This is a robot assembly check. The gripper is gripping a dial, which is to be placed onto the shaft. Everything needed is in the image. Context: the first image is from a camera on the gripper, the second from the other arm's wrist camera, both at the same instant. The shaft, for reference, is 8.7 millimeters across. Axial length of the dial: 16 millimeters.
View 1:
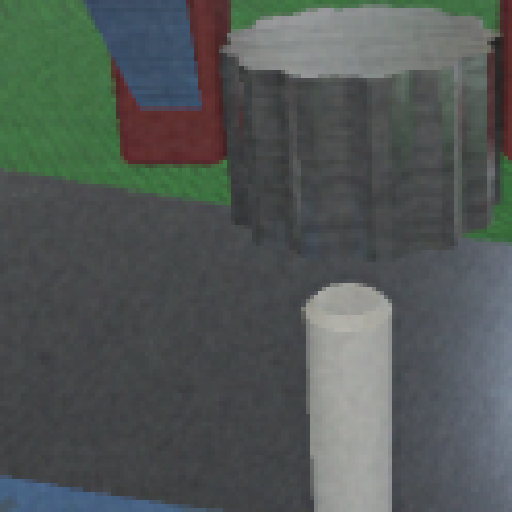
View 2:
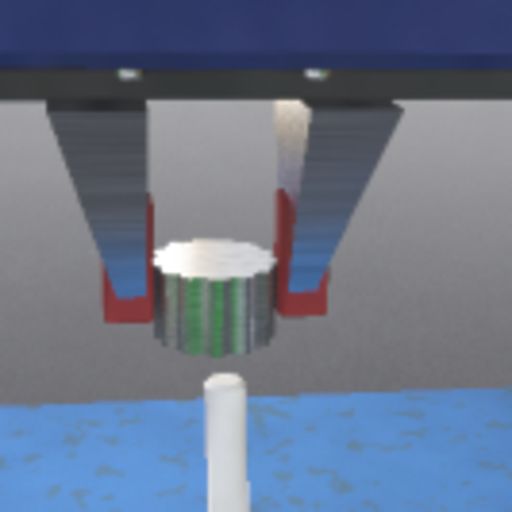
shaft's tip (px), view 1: (347,299)
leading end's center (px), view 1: (365,204)
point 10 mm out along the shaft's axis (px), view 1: (346,209)
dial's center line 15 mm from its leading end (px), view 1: (360,52)
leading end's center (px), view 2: (214,332)
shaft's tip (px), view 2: (224,379)
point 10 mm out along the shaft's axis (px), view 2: (223,335)
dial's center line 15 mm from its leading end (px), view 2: (215,265)
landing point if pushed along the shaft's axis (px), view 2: (215,379)
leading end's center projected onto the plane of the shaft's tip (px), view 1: (366,300)

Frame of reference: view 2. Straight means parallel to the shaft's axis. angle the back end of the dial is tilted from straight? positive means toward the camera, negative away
+2.2°

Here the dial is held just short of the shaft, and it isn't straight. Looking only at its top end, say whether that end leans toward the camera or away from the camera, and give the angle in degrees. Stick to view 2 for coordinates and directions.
Toward the camera, 2.2°

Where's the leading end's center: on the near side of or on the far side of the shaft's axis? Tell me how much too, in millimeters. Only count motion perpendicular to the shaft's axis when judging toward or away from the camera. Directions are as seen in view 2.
near side, 0.1 mm

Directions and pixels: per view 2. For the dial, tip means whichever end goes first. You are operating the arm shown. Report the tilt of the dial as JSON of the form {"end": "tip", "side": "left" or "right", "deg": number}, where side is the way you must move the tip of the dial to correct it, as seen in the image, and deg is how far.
{"end": "tip", "side": "right", "deg": 2.1}
